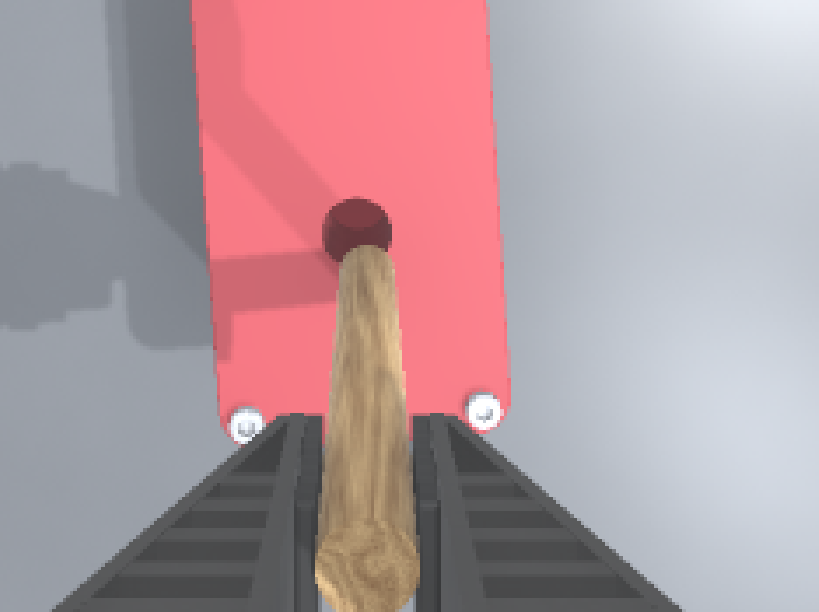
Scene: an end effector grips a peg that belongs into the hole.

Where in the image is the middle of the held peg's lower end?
[367, 272]

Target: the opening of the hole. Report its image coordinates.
[356, 233]

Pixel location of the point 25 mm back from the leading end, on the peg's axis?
[367, 325]

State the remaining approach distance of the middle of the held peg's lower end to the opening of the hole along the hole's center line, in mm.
0 mm

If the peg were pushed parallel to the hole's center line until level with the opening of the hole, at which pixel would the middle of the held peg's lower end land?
[367, 271]

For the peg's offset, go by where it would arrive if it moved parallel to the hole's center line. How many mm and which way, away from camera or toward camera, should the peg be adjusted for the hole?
7 mm toward the camera.

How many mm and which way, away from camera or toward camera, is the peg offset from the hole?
7 mm away from the camera.

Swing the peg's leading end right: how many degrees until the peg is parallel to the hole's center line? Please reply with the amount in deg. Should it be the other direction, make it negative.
0

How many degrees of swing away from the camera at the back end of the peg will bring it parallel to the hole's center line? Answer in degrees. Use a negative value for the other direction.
0

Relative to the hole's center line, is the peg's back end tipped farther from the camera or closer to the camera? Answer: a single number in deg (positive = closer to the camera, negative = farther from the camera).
0
